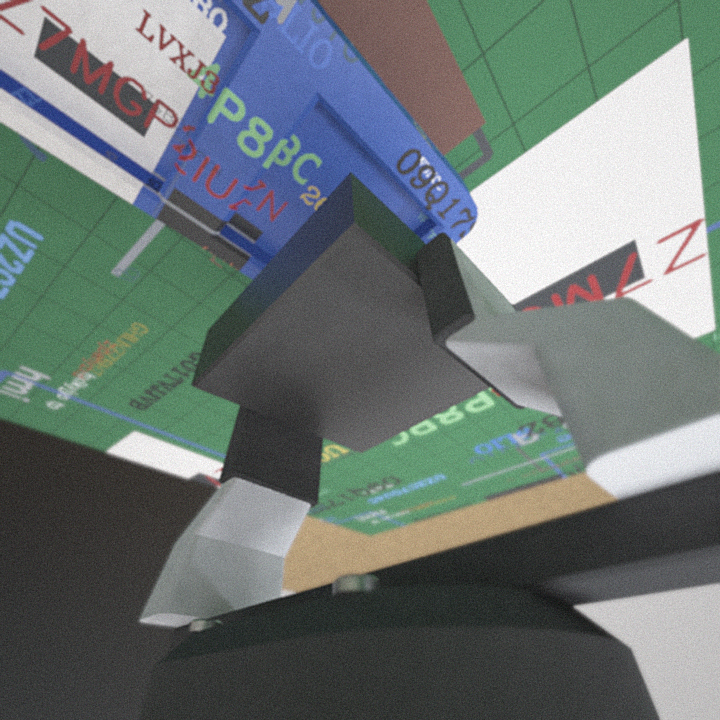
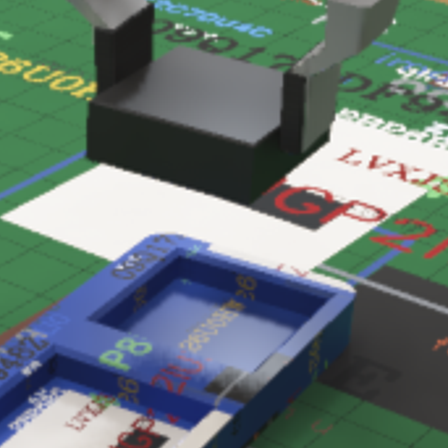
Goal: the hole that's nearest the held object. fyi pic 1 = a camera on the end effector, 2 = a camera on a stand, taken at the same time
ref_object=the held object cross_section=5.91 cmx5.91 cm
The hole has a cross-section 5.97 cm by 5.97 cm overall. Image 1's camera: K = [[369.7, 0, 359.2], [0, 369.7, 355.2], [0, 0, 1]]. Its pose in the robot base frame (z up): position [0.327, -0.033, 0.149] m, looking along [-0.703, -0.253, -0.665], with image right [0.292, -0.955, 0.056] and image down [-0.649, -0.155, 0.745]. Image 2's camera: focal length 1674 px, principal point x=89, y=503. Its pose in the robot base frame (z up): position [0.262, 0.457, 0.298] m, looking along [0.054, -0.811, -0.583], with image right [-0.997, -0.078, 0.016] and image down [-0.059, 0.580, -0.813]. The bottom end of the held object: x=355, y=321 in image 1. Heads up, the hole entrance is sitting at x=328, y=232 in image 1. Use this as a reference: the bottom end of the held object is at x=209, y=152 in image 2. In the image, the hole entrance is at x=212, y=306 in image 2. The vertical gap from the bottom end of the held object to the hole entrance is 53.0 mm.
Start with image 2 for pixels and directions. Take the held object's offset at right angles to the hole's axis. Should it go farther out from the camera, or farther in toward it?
Farther in toward the camera, 7 mm.
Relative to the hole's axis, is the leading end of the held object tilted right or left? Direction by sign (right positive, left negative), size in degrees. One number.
-1
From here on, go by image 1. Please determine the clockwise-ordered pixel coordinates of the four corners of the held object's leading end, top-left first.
x=350, y=175, x=497, y=314, x=358, y=400, x=212, y=327
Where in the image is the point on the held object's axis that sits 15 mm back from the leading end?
x=358, y=361
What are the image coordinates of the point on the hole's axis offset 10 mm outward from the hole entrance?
x=328, y=246
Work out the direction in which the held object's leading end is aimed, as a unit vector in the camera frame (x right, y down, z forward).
[-0.05, -0.76, 0.65]
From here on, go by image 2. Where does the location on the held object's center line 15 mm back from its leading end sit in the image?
x=213, y=108
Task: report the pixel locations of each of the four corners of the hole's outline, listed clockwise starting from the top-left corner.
x=93, y=318, x=179, y=250, x=329, y=294, x=250, y=369
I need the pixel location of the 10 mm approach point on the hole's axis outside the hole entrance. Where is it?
x=214, y=280
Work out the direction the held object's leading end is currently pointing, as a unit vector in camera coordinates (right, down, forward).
[-0.04, 0.81, 0.59]
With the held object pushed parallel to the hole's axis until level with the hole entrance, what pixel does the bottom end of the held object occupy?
x=200, y=296
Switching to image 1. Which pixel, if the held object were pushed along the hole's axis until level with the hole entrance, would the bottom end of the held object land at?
x=349, y=226
